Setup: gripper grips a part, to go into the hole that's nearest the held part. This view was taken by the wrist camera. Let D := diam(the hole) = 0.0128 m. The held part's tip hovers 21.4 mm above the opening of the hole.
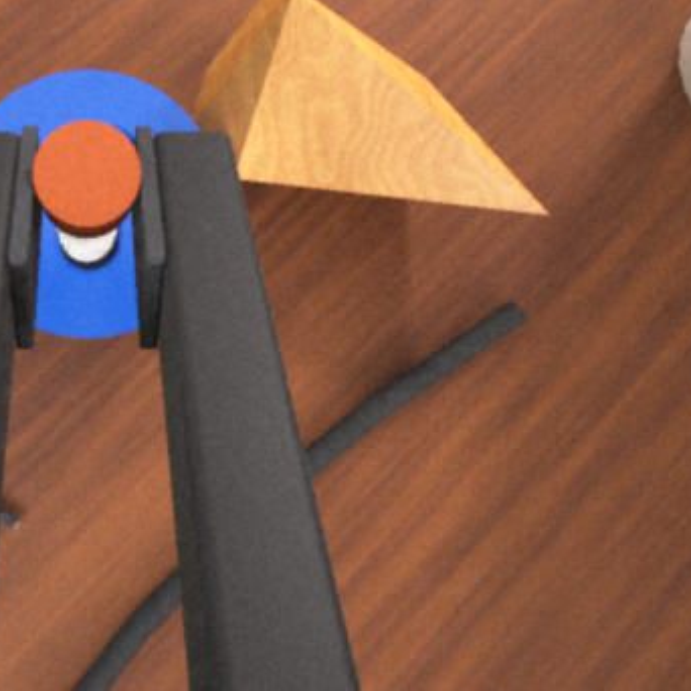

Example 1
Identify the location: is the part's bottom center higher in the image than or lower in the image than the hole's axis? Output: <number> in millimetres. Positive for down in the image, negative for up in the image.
1.6
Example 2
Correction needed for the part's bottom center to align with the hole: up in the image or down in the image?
Up
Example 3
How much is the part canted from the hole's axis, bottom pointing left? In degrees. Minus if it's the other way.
0
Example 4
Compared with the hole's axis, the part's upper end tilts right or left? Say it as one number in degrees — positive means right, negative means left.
0
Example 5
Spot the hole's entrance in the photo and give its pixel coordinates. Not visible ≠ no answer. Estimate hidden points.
[89, 238]
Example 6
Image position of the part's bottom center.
[86, 233]
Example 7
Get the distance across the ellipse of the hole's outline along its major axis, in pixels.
61
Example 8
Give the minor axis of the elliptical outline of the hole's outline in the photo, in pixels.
60
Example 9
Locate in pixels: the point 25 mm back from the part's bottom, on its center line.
[86, 213]
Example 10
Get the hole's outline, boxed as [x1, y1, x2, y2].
[59, 208, 119, 269]
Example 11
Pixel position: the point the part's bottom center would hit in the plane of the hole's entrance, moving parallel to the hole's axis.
[86, 246]
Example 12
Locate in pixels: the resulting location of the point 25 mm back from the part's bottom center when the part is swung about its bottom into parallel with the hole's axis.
[86, 213]
